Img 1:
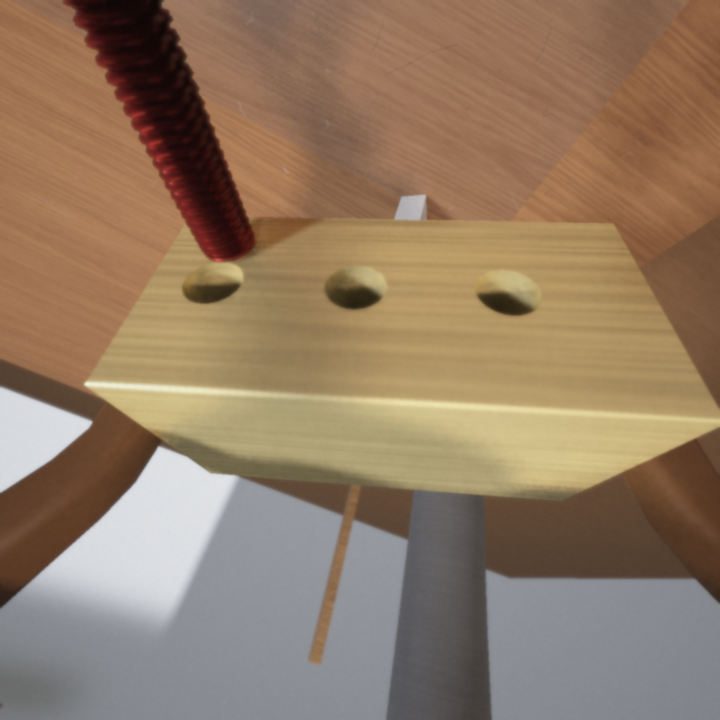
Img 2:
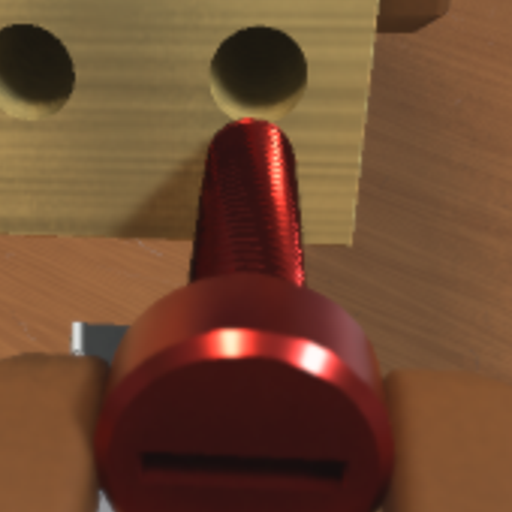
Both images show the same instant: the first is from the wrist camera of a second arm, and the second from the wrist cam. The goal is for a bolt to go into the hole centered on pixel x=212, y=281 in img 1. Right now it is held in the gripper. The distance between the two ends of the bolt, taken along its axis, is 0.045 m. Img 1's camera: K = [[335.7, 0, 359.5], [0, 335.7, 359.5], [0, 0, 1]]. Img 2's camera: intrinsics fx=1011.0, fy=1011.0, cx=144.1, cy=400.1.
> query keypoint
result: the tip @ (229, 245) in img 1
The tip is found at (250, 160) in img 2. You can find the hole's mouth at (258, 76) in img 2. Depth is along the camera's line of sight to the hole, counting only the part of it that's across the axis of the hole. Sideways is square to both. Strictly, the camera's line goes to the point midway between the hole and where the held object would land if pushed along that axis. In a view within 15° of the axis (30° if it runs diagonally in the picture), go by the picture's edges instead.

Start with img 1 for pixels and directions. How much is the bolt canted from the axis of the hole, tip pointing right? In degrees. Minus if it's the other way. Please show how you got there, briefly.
Tip at (229, 245)
20 mm back along its center line: (151, 77)
If it were straight, that would be at (157, 73)
The difference has a component of 7.5 px left
At about 10.73 px/mm, that's 7.5 / 10.73 = 0.7 mm
Its back end leans asin(0.7 / 20) = 2° that way, so its tip points right
=> 2
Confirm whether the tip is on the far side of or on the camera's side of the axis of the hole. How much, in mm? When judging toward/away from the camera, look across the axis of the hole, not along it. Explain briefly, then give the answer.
Img 1: tip at (229, 245), hole at (212, 281)
Img 2: tip at (250, 160), hole at (258, 76)
Let g be the gap along the axis, d the offset away from img 1's camera, and s the offset to the right in img 1
s ≈ 4.2 mm
In img 1 it looks 3.8 mm out along the axis: 0.79 g + 0.61 d - 0.03 s = 3.8
In img 2 it looks 7.0 mm out along the axis: 0.31 g + 0.79 d + 0.52 s = 7.0
Solving: g = 0.4 mm, d = 5.9 mm
=> 5.9 mm to the far side
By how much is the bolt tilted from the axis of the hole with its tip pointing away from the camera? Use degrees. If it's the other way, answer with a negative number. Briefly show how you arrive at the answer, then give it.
If it were straight, the bolt would be seen about 57° from end-on
It's seen about 55° from end-on
Its back end leans 57 - 55 = 2° towards the camera, so its tip points away from the camera
=> 2
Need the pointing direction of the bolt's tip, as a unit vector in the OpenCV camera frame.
[0.05, 0.52, 0.85]
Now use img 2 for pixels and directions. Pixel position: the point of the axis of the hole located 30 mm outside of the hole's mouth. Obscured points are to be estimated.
(249, 238)
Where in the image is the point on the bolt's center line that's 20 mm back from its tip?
(247, 257)
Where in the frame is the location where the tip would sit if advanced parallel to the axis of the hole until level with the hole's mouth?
(250, 158)
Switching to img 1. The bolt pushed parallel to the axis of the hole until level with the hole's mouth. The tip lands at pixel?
(231, 248)
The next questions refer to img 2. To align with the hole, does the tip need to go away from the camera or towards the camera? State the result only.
towards
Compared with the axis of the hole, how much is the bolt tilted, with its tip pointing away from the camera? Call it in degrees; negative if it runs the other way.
3
